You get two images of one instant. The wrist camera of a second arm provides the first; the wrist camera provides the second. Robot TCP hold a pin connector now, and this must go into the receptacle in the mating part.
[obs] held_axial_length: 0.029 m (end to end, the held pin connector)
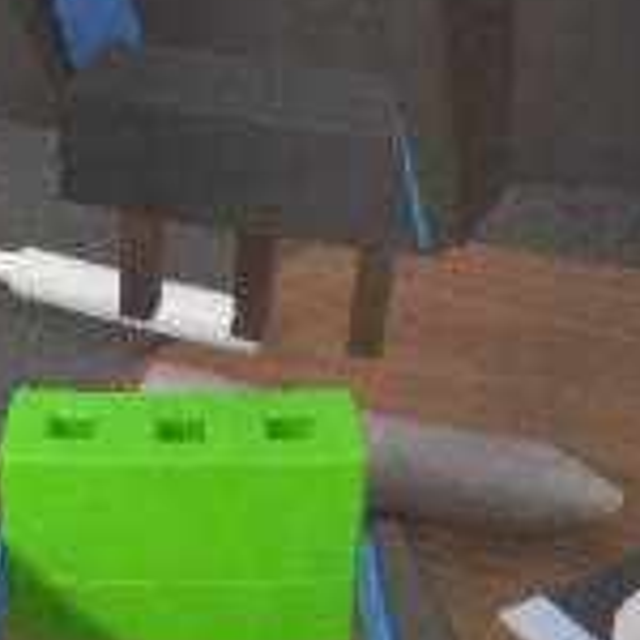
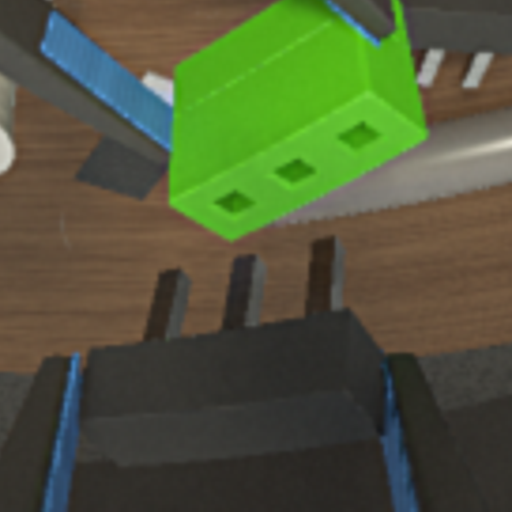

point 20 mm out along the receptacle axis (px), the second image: (302, 285)
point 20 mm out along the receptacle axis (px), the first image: (183, 273)
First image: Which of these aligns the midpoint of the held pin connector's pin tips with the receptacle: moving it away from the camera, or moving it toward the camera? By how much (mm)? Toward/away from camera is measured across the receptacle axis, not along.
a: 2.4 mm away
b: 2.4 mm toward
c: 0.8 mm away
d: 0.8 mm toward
a
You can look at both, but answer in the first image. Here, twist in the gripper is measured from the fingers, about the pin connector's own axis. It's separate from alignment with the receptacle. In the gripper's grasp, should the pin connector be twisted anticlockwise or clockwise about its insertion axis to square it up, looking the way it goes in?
Clockwise
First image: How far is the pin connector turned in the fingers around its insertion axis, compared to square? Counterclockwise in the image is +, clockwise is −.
25.7°
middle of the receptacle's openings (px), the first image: (183, 425)
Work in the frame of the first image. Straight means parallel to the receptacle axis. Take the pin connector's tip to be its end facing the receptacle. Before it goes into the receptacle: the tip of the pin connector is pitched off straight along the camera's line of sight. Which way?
Away from the lens
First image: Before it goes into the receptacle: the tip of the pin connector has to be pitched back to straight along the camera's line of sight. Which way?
Toward the lens
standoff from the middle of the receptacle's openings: 14.2 mm
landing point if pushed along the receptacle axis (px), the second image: (248, 186)
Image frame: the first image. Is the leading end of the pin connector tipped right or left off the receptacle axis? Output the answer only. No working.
left
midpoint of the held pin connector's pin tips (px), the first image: (251, 330)
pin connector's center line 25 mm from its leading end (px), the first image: (266, 129)
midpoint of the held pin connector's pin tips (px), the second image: (250, 262)
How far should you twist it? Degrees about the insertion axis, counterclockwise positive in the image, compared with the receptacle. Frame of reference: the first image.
+15.4
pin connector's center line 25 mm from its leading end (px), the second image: (227, 406)
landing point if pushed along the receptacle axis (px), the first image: (248, 437)
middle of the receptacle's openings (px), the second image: (295, 175)
